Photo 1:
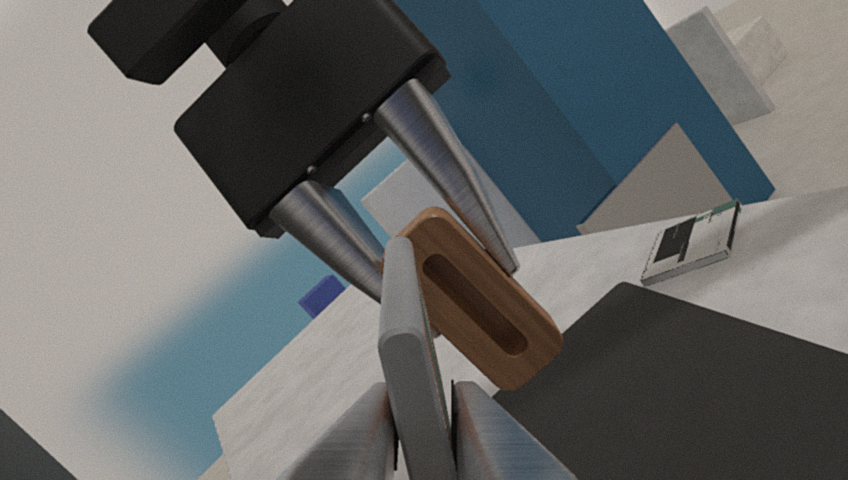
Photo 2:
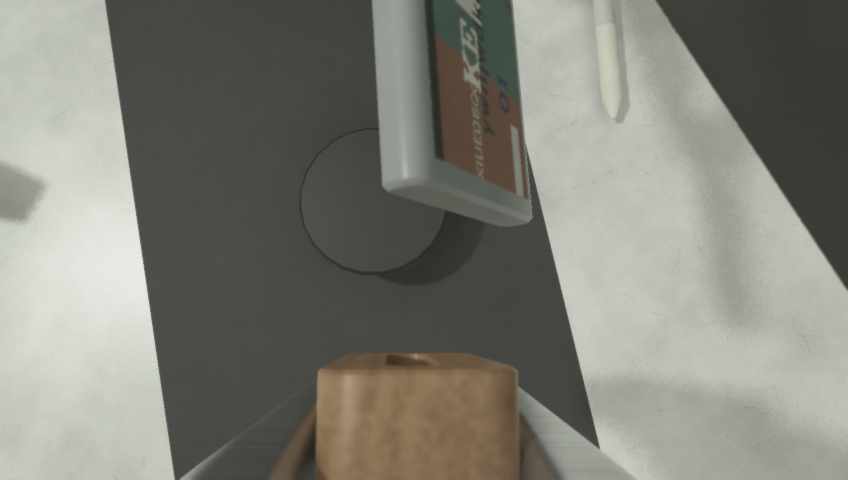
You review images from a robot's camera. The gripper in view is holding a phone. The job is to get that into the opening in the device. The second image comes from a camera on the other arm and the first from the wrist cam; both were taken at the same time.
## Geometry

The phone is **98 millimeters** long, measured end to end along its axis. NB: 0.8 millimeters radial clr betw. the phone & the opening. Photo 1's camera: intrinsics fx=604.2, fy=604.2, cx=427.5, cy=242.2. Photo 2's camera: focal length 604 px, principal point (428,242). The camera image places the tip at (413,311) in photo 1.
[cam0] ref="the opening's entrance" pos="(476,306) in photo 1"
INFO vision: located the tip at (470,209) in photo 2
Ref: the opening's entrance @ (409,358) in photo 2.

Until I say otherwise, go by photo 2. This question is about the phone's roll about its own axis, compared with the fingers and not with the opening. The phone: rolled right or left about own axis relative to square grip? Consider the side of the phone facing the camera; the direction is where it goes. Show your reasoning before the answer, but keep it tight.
Across its tip, its midline runs from (454,212) to (486,207)
Square in the fingers, that would run from (455,213) to (484,206)
So it's rolled about 12° right
Answer: Right
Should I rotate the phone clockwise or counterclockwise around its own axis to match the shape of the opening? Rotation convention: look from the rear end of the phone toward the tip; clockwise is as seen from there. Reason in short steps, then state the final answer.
Across its tip, its midline runs from (454,212) to (486,207)
Matched to the opening, that would run from (452,210) to (488,208)
So it's rolled about 32° clockwise
Answer: Counterclockwise
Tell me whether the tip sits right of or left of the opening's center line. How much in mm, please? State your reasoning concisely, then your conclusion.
Tip at (470,209), opening at (409,358)
Gap along the axis ≈ 31.0 mm
Pushed straight in, it lands at (472,364)
Its miss has a component of 62.1 px right
Scale that way ≈ 4.62 px/mm
Offset = 62.1 / 4.62 = 13.4 mm
Answer: 13.4 mm right
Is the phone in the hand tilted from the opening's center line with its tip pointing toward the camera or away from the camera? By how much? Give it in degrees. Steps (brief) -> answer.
If it were straight, the phone would be seen about 101° from end-on
It's seen about 101° from end-on
Its rear end leans 101 - 101 = 0°
Answer: 0°
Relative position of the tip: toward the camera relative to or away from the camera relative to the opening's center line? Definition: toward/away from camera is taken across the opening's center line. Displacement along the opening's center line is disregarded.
Toward
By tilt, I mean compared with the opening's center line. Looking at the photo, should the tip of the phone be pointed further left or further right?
It should be pointed further left.
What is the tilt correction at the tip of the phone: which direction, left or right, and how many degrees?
Left, 4°
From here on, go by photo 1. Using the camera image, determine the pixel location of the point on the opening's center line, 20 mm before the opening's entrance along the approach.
(480,324)
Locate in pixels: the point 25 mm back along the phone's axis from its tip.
(416,335)
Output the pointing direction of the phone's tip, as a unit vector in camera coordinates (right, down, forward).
[-0.05, -0.19, 0.98]
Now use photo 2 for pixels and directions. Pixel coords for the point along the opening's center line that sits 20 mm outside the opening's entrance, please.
(409,274)
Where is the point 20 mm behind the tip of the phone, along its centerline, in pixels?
(463,116)
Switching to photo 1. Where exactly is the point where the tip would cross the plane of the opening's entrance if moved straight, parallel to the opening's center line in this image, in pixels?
(414,285)
